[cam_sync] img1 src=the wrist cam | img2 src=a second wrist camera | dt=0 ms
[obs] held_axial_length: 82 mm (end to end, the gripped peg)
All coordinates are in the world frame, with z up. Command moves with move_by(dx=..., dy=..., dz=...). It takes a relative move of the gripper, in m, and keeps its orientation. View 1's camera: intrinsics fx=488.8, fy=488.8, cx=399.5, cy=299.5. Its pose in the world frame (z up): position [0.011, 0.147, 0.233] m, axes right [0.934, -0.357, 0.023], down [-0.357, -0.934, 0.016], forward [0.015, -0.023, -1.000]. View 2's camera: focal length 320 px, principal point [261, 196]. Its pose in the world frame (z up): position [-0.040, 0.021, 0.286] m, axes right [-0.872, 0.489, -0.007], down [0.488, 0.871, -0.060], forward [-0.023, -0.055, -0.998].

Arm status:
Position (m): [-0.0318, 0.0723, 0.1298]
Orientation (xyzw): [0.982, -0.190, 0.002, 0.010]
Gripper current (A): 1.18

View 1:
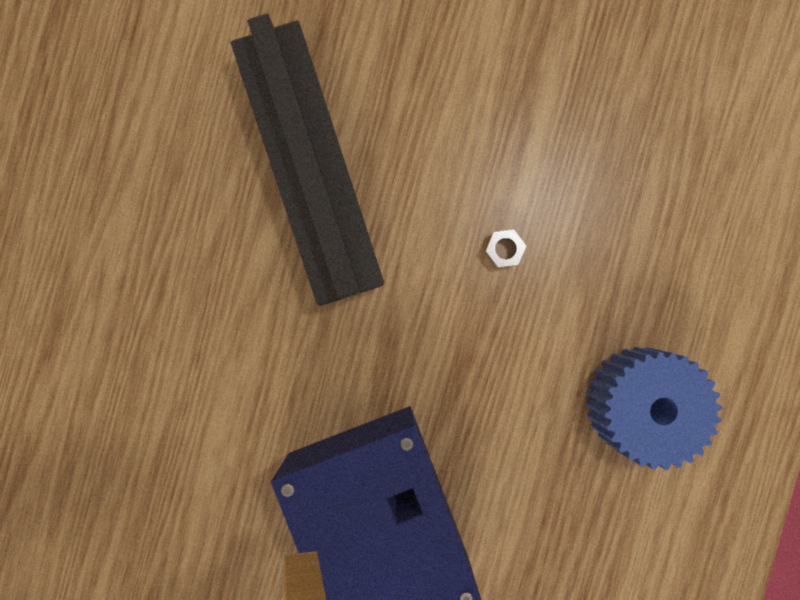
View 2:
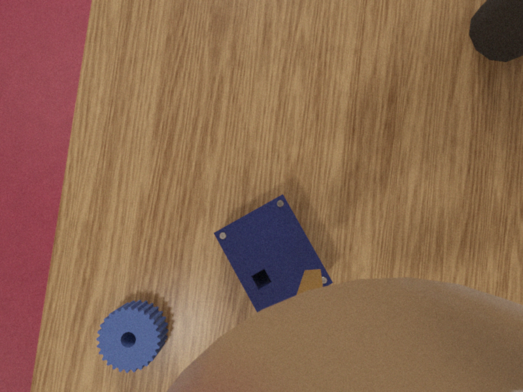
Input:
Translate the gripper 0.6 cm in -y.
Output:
move_by(dx=0.0000, dy=-0.0060, dz=0.0000)
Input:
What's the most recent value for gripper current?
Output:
1.18 A
